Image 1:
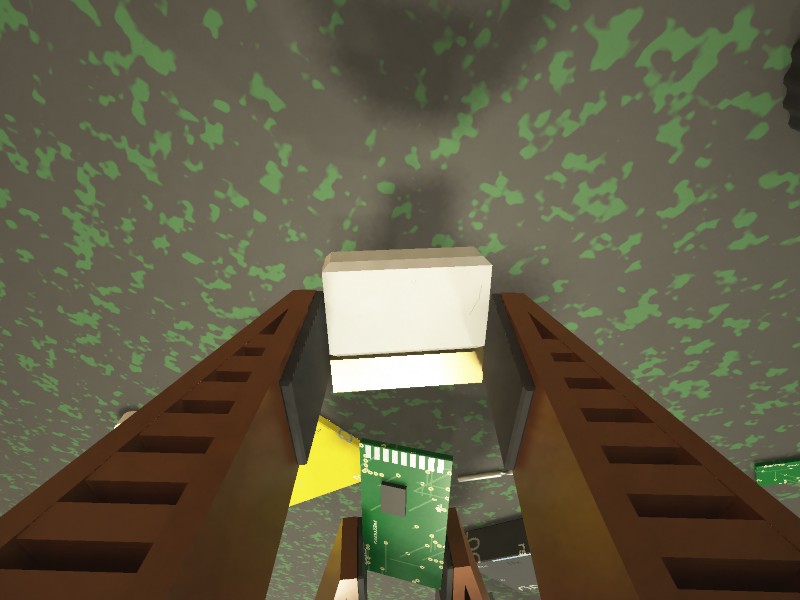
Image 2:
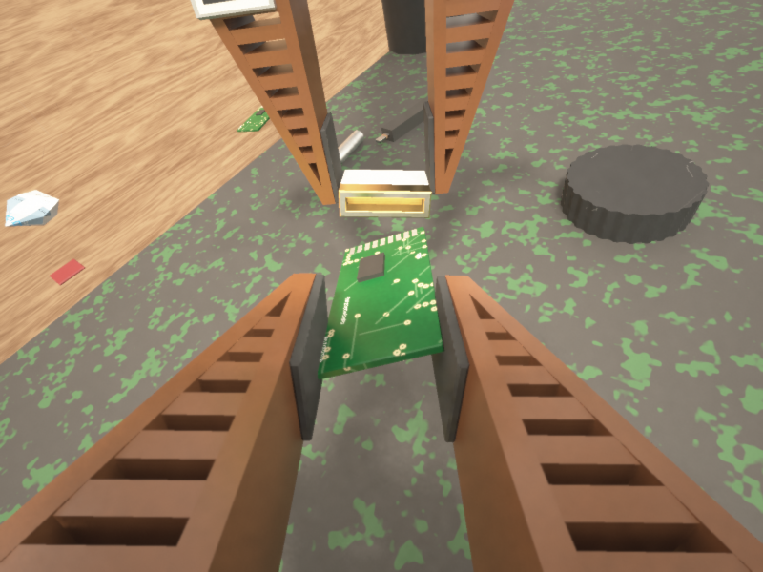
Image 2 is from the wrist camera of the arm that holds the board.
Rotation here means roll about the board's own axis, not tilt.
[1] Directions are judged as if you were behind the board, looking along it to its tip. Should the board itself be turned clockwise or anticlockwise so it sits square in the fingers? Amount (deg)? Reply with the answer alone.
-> clockwise, 20 deg
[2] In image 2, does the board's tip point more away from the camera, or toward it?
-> away
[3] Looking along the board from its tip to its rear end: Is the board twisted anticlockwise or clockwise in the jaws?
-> clockwise
